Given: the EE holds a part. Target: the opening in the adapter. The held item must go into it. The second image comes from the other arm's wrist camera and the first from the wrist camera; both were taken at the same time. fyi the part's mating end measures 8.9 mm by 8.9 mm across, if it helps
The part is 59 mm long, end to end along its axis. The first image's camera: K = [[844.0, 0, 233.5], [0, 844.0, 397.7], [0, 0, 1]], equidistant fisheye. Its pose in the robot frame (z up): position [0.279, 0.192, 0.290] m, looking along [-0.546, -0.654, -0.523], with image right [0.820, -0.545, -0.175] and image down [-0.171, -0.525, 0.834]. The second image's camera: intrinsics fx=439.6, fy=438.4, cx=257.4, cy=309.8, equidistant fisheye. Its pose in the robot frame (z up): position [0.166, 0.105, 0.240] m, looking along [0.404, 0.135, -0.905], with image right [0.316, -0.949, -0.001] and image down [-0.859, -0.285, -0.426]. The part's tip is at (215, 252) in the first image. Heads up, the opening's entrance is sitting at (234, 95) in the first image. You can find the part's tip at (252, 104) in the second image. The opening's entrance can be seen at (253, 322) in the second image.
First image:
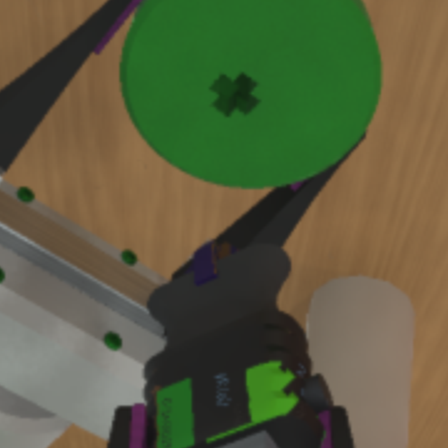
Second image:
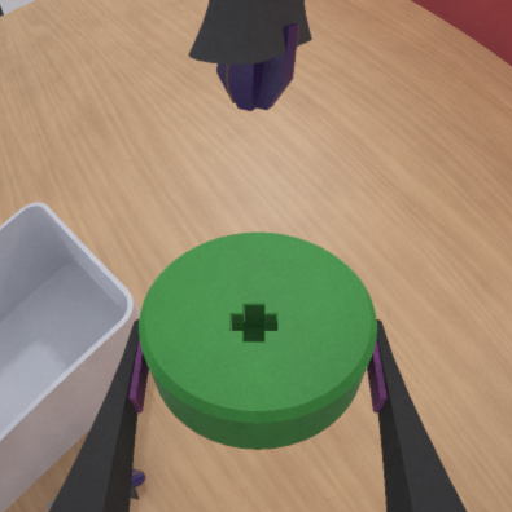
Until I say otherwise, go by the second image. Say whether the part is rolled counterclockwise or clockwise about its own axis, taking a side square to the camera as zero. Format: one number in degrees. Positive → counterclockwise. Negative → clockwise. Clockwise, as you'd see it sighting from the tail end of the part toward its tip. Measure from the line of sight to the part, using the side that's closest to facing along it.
-24

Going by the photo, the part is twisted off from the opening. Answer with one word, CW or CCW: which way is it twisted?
CW

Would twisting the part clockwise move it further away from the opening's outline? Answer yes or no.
Yes

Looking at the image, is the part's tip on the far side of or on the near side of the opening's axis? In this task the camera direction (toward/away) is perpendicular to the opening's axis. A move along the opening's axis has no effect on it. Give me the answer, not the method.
near side

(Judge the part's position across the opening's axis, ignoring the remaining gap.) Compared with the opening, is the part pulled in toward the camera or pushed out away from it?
Pulled in

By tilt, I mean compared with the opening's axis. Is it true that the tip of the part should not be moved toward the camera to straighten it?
Yes

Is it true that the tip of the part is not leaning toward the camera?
No
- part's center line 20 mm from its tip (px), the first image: (223, 339)
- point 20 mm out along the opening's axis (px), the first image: (231, 144)
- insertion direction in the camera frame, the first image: [0.03, -0.73, 0.68]
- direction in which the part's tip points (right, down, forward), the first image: [-0.07, -0.72, 0.69]
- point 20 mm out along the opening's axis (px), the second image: (253, 253)
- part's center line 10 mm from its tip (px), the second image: (258, 30)
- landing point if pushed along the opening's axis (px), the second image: (254, 333)
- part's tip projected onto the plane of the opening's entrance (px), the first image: (226, 105)
